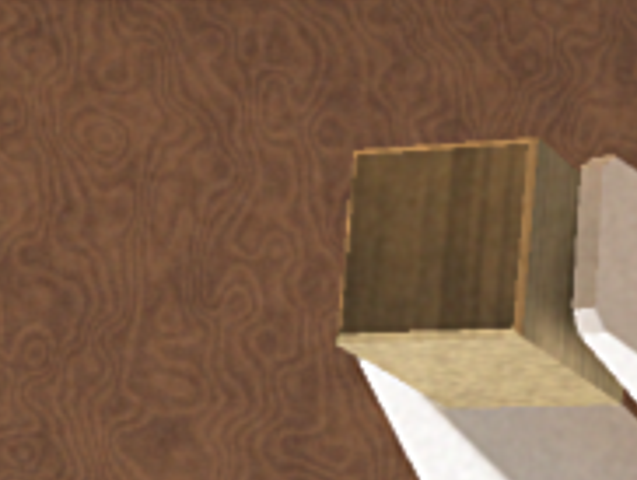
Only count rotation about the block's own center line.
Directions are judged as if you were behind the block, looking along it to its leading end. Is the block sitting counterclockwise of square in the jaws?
Yes

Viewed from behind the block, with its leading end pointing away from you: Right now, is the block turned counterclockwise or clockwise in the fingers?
Counterclockwise
